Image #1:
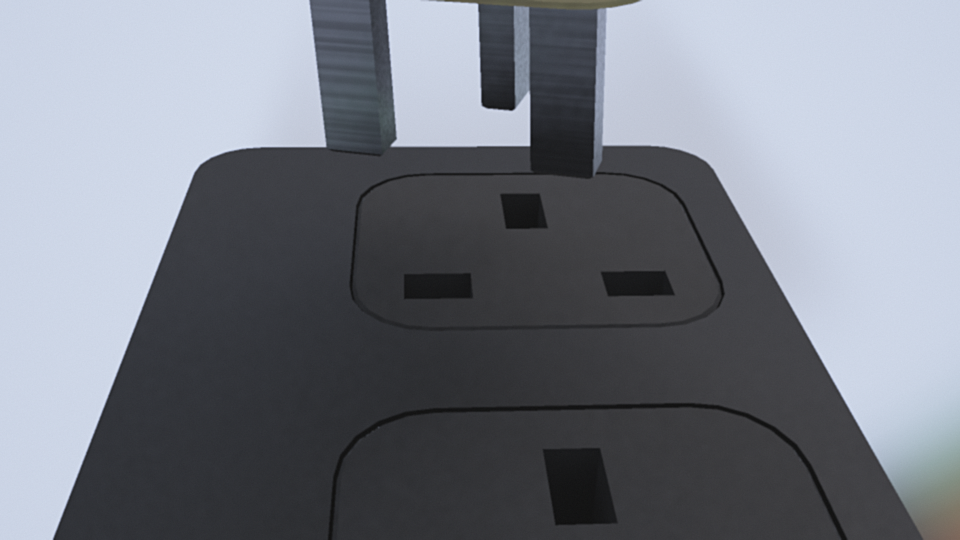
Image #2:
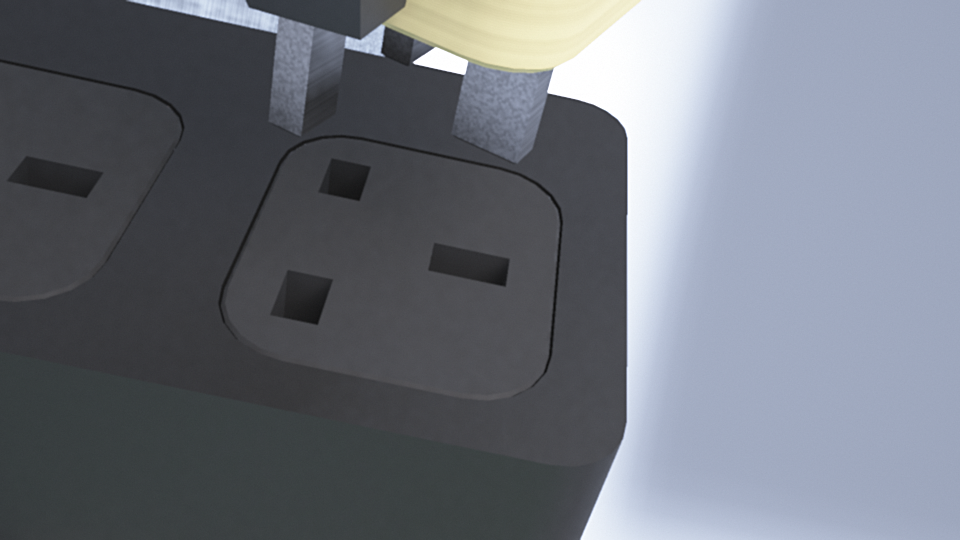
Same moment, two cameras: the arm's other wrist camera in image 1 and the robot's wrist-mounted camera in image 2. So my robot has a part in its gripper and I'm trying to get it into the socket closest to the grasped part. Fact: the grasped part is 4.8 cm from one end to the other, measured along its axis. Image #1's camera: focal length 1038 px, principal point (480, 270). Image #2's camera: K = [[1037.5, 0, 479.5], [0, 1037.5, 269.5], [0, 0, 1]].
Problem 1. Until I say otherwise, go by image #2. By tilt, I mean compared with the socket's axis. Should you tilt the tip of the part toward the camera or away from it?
away
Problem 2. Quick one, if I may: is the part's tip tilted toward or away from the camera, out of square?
Toward
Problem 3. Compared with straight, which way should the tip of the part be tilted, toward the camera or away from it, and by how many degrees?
Away from the camera, 3°
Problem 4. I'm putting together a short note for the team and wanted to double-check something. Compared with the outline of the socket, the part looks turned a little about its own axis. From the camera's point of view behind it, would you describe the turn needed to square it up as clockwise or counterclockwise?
Counterclockwise
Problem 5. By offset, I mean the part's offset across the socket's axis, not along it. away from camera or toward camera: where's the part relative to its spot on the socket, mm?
away from camera, 5 mm
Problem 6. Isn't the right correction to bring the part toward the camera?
Yes
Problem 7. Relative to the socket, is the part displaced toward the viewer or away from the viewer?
Away from the viewer
